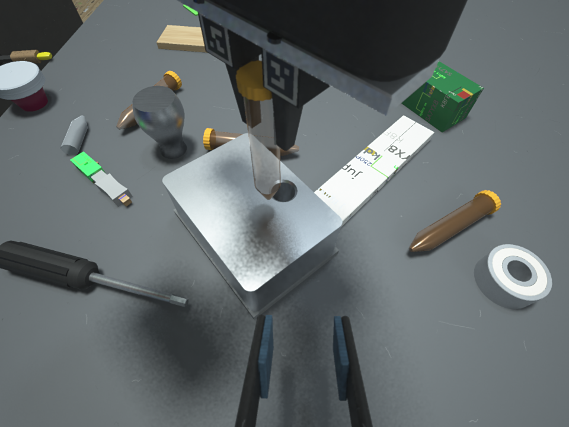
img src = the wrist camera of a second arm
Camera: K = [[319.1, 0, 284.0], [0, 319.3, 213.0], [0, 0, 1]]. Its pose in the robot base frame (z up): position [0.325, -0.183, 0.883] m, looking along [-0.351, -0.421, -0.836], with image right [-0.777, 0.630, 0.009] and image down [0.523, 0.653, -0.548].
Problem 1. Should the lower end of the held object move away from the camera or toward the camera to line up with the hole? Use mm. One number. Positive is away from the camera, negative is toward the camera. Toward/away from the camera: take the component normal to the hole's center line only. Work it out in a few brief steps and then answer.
Tip at (268, 197), hole at (283, 190)
Gap along the axis ≈ 10.0 mm
Pushed straight in, it lands at (269, 207)
Its miss has a component of 16.2 px toward the camera
Scale that way ≈ 1.31 px/mm
Offset = 16.2 / 1.31 = 12.4 mm
Answer: 12.4
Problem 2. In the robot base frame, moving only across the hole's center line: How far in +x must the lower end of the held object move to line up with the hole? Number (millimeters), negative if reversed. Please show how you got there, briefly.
Move right ≈ 8.9 mm, along [-0.80, 0.60, 0.00]
Move away from the camera ≈ 12.3 mm, along [-0.60, -0.80, 0.00]
x: 8.9 × -0.8 + 12.3 × -0.6 = -14.5 mm
Answer: -14.5
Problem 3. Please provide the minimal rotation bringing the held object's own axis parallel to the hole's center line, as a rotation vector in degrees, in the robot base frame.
[0, -1, 0]
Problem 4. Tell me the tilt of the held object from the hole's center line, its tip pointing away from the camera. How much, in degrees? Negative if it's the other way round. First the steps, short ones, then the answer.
Tip at (268, 197)
50 mm back along its center line: (264, 132)
If it were straight, that would be at (264, 131)
The difference has a component of 0.5 px toward the camera
At about 1.55 px/mm, that's 0.5 / 1.55 = 0.3 mm
Its back end leans asin(0.3 / 50) = 0° that way
Answer: 0
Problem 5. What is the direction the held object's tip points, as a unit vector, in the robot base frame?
[-0.01, 0.00, -1.00]
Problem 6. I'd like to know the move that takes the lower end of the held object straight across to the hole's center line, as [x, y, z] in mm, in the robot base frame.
[-14.5, -4.4, 0.0]
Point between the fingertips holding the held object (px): (267, 133)
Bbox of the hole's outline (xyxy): [270, 181, 295, 200]
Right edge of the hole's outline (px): (295, 190)
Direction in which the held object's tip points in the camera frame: [0.00, 0.54, 0.84]
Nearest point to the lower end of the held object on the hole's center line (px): (283, 180)
